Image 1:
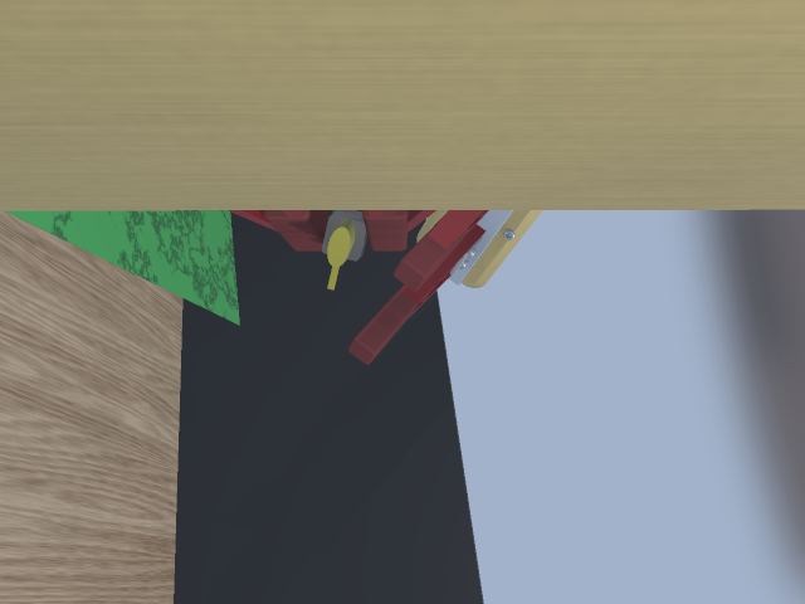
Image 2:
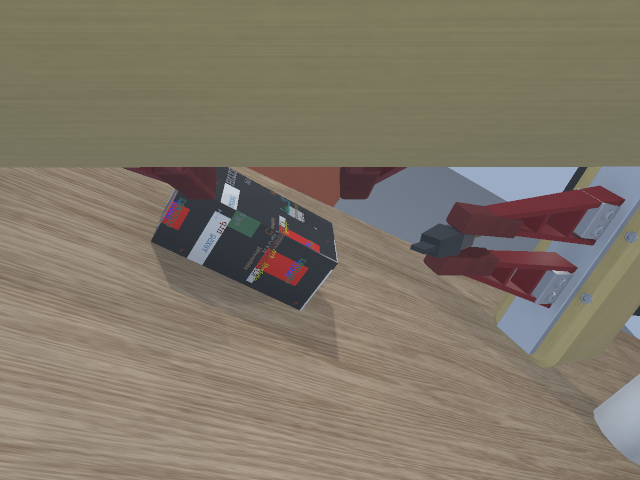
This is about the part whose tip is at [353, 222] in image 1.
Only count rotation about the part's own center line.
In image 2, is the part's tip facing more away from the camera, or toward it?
Toward
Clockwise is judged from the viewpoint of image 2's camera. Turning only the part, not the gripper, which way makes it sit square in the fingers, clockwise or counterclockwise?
Clockwise
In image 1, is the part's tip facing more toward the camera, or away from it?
Away
